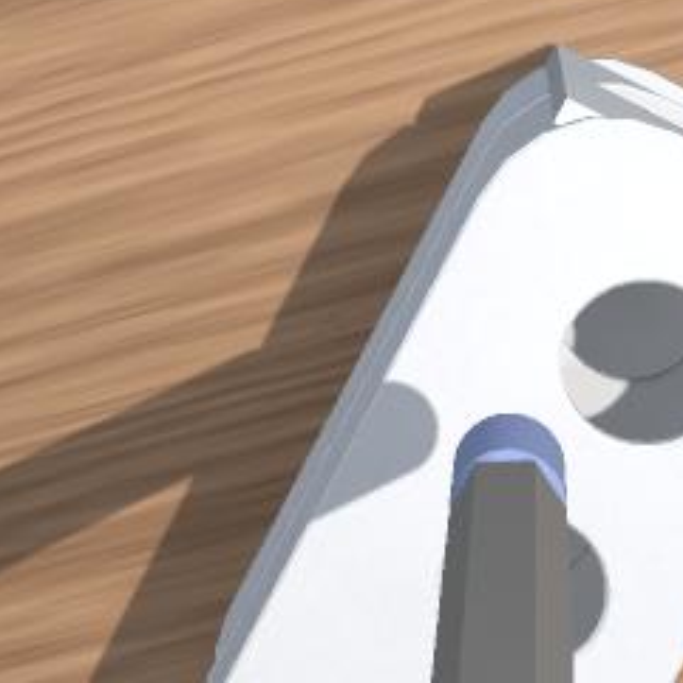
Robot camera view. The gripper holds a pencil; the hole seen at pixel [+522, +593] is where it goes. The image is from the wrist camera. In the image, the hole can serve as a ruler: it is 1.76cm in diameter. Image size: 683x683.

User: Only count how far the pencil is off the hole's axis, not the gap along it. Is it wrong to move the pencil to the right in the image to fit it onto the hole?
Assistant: No

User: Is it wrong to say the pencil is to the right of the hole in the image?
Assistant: Yes

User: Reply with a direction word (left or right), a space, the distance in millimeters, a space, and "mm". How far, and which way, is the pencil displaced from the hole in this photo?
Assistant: left 1.0 mm

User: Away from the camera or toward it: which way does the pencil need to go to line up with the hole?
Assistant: away

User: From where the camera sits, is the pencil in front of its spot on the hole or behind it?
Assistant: in front
